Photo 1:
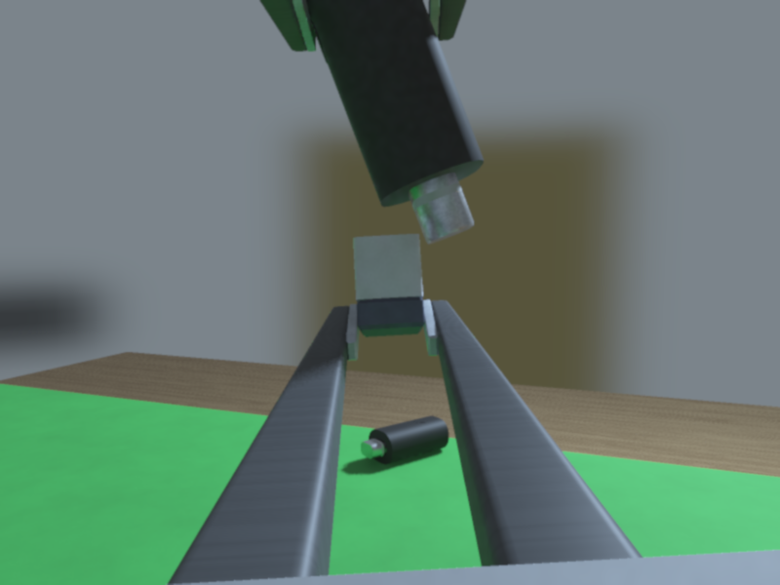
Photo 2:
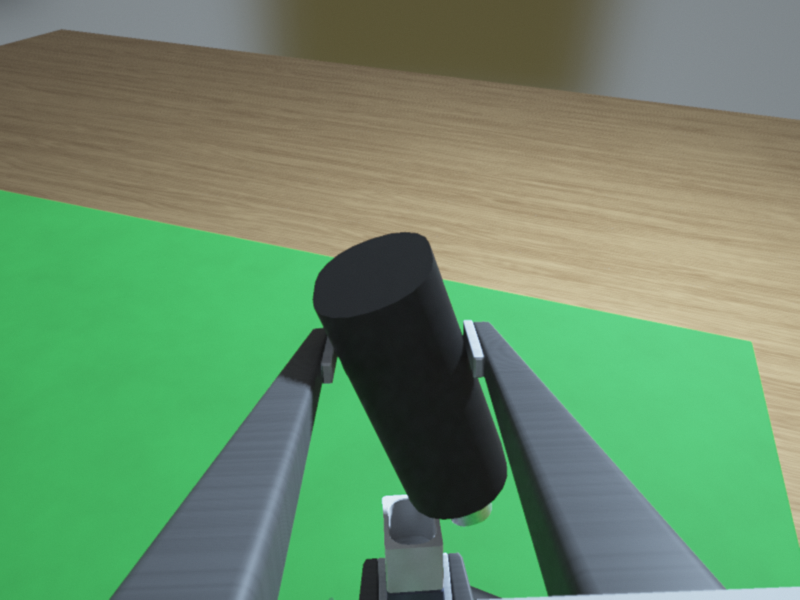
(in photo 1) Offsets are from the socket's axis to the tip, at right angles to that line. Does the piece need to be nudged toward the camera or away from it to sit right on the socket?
Toward it
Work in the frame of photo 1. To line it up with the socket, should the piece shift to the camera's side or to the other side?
the camera's side
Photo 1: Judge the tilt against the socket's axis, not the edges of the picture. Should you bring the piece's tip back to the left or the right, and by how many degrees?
The left, 17.1°
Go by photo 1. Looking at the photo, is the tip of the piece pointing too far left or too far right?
It's pointing too far right.
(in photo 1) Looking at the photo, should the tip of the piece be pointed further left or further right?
It should be pointed further left.
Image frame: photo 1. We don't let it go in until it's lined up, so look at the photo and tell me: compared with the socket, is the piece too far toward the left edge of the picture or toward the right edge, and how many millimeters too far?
Toward the right edge, 18.1 mm
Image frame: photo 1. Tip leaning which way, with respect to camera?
Away from the camera.
